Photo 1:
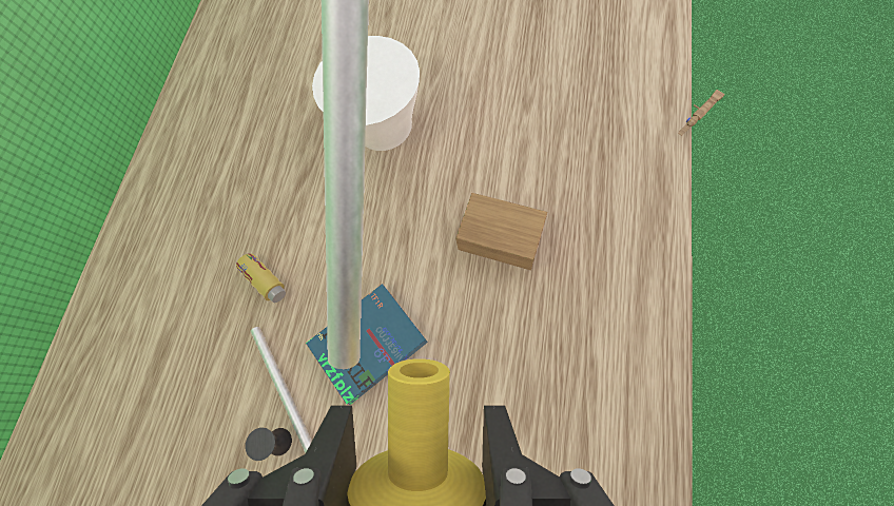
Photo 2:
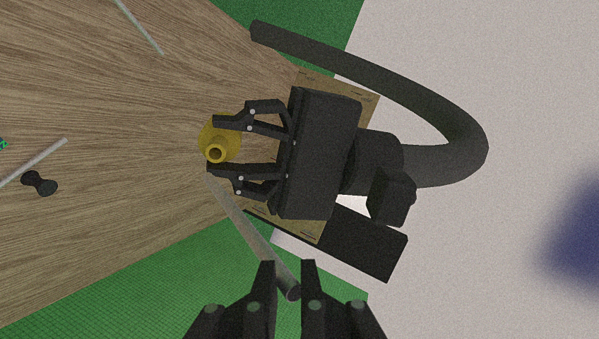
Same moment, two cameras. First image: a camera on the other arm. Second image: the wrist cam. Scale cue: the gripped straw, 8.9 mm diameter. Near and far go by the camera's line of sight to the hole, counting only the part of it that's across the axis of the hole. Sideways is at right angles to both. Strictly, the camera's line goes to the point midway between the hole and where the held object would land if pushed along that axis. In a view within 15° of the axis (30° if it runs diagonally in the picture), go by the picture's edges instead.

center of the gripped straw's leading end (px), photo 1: (343, 358)
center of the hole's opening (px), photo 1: (419, 369)
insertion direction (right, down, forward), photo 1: [-0.02, 0.99, 0.15]
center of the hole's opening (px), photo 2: (215, 153)
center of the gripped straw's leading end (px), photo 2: (207, 177)
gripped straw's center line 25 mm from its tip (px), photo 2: (215, 187)
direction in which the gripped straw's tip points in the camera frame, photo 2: [-0.48, -0.30, 0.83]
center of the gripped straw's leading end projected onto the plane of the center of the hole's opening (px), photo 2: (208, 176)
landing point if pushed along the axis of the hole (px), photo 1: (344, 363)
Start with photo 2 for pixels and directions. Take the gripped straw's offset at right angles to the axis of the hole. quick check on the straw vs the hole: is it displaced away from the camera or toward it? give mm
away from the camera, 22 mm
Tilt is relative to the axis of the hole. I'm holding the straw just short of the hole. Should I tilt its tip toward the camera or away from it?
Toward the camera.
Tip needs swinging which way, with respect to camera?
Toward the camera.
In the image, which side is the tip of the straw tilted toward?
Left
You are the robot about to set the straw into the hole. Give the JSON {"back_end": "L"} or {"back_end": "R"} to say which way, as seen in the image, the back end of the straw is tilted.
{"back_end": "R"}
